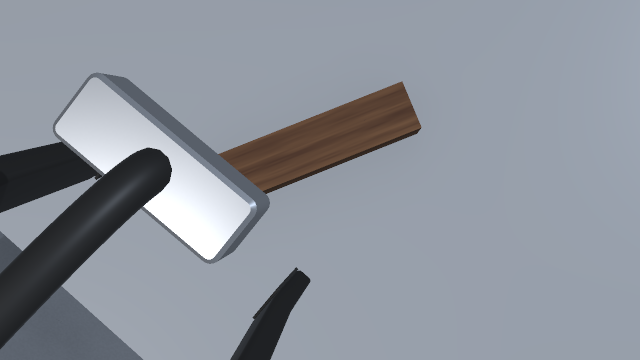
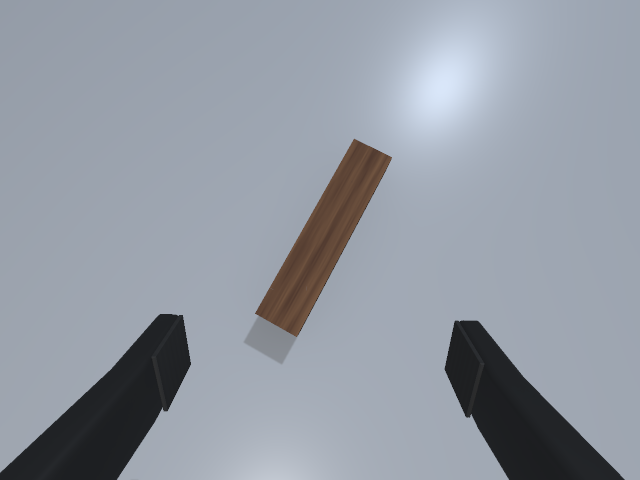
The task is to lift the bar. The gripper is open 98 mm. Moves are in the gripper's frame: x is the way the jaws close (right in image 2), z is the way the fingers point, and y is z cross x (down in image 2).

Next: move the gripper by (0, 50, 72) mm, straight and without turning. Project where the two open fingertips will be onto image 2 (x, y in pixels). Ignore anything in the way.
(240, 328) and (396, 331)

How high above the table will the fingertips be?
22 mm

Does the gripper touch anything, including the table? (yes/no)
no

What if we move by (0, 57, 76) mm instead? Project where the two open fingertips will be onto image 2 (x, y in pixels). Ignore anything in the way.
(242, 333) and (393, 336)

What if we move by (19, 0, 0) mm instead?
(239, 341) and (501, 346)

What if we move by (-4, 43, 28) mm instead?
(211, 372) and (406, 376)

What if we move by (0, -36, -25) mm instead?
(133, 294) and (504, 301)

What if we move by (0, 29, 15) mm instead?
(208, 369) and (426, 374)

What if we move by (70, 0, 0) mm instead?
(375, 343) and (637, 349)

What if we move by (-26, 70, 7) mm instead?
(158, 448) and (364, 452)

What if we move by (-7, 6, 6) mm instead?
(177, 342) and (424, 347)
